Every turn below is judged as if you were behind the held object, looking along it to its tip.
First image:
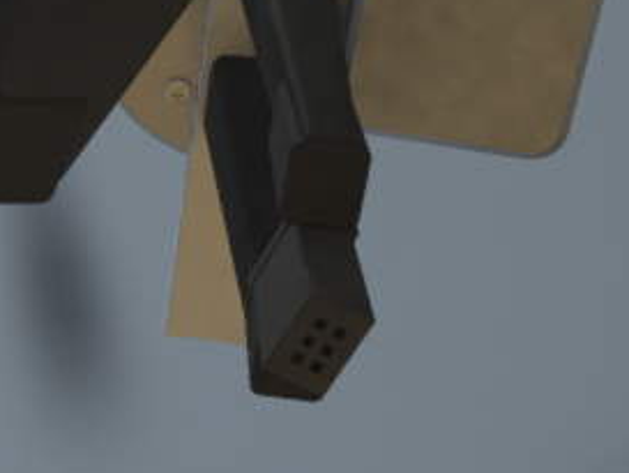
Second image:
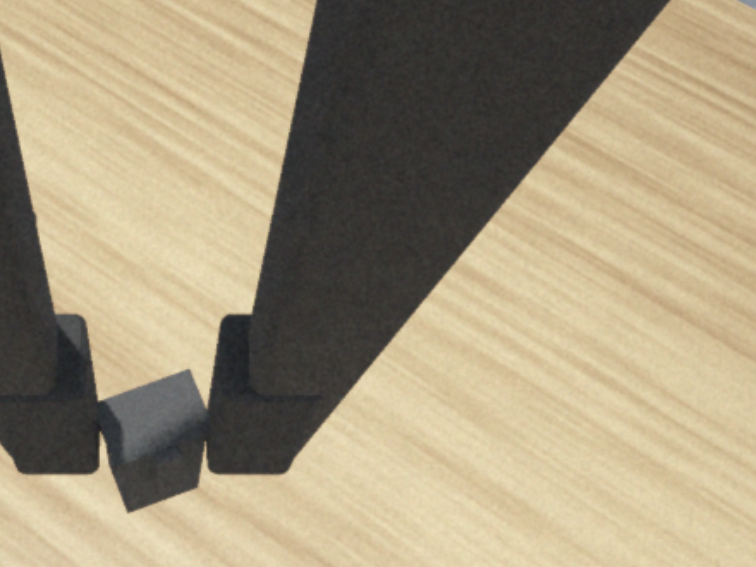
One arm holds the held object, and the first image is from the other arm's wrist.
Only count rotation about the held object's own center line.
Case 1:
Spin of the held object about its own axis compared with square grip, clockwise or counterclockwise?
Counterclockwise
